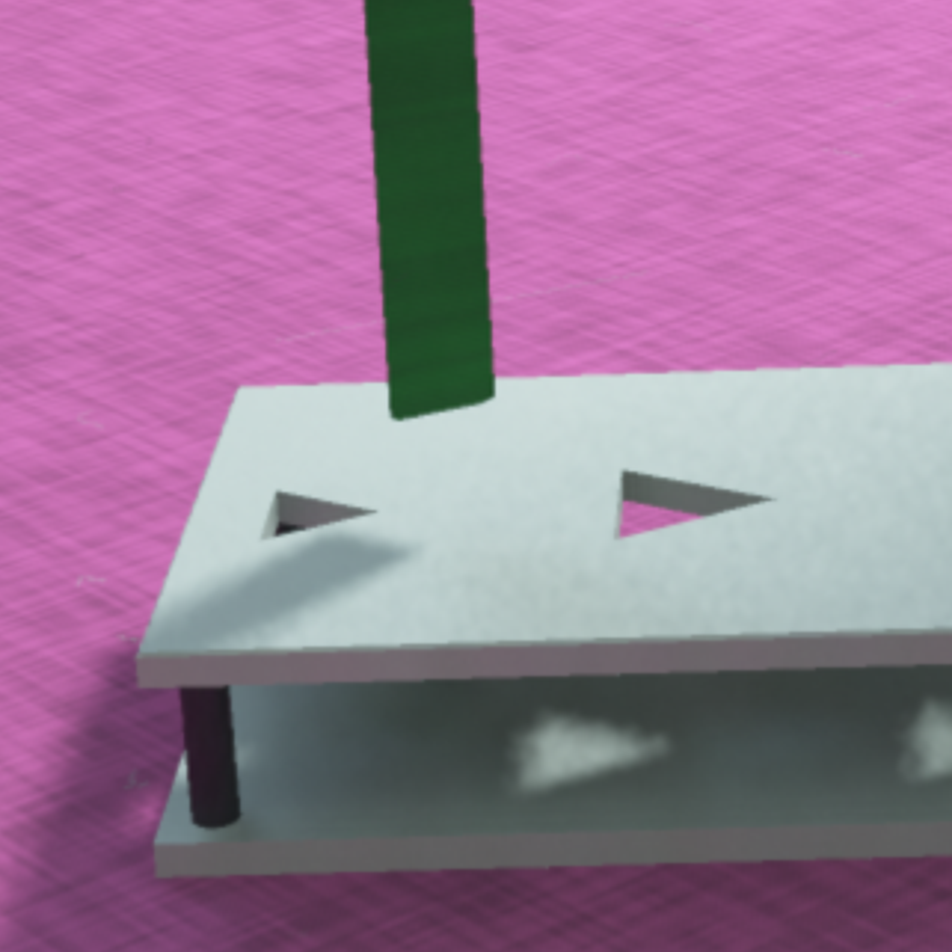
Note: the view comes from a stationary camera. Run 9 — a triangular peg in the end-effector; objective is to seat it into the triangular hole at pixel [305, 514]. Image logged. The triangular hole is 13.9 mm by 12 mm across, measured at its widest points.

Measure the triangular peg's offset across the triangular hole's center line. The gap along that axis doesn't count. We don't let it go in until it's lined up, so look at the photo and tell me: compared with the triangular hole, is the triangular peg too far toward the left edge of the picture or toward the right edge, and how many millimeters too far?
Toward the right edge, 13.8 mm
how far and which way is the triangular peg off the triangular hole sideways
13.8 mm right
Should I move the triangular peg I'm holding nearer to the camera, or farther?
I should move it farther.
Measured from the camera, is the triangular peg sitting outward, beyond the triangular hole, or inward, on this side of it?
Inward
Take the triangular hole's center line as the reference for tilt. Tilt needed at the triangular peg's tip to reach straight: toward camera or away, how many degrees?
Away, 3°
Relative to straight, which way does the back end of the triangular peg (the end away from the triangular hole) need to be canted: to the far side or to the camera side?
Camera side
